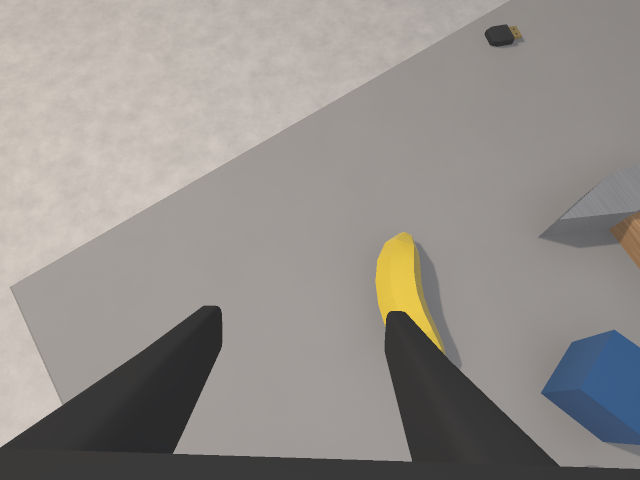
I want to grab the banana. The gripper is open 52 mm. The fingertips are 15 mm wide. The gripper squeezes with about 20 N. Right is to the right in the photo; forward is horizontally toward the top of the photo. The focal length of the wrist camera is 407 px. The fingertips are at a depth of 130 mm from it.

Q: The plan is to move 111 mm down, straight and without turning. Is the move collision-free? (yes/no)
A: yes
